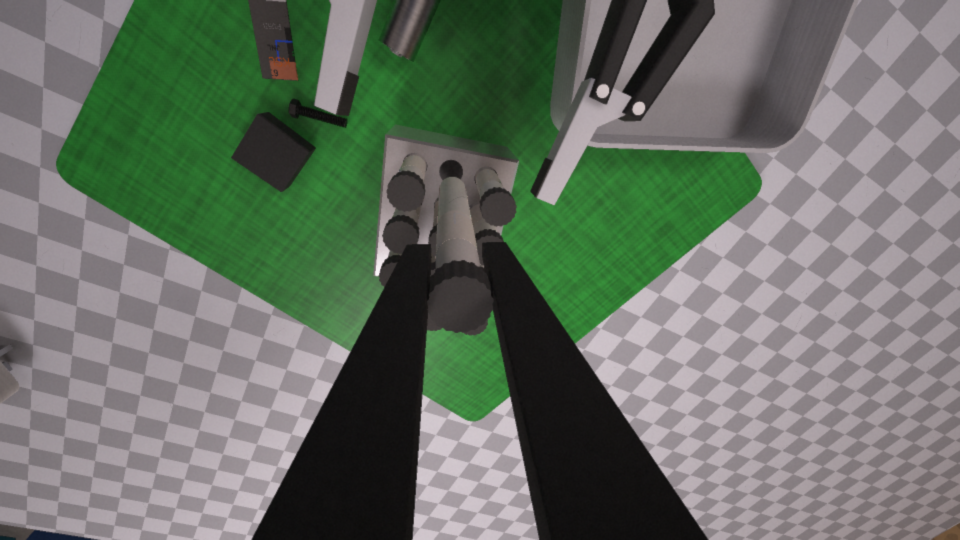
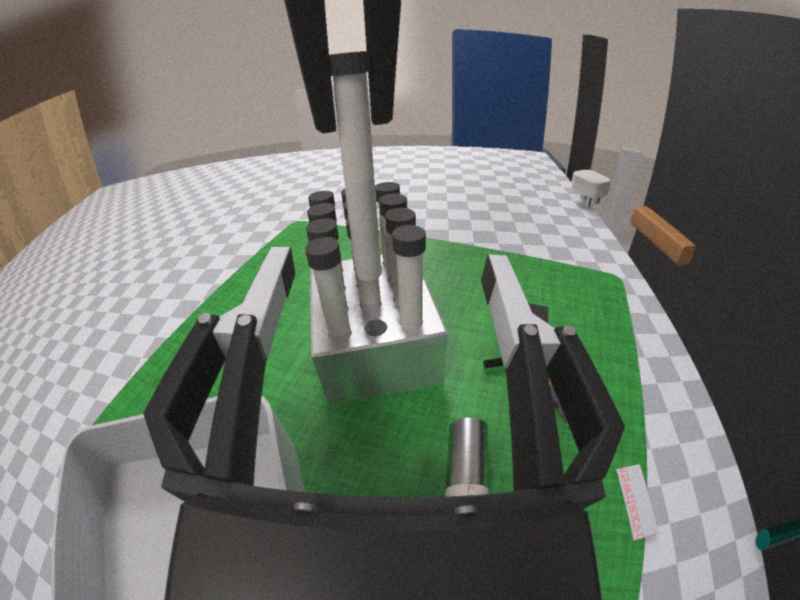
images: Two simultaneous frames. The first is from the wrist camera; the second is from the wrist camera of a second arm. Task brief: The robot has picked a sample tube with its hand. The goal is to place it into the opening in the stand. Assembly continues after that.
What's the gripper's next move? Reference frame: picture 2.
It's lined up and straight, so slide it straight in.
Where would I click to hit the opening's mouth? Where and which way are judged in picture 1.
[451, 171]
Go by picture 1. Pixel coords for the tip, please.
[452, 189]
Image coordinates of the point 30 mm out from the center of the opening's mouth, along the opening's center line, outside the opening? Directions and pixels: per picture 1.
[452, 186]
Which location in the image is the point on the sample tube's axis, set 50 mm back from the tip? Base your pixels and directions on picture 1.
[455, 228]
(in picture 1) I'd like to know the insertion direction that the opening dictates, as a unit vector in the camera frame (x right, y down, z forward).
[-0.08, -0.46, 0.88]
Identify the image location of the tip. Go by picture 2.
[369, 274]
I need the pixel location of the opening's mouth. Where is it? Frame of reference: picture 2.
[375, 327]
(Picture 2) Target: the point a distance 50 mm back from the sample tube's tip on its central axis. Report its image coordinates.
[358, 175]
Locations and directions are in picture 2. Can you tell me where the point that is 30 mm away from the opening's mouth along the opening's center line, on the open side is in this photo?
[370, 283]
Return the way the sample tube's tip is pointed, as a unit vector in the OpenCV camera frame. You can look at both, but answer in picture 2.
[0.04, 0.76, 0.65]
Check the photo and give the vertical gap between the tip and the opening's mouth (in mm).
35.6 mm
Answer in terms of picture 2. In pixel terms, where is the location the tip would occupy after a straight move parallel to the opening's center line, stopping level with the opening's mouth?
[375, 327]
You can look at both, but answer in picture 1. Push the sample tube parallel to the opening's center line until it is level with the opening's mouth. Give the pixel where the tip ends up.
[451, 172]
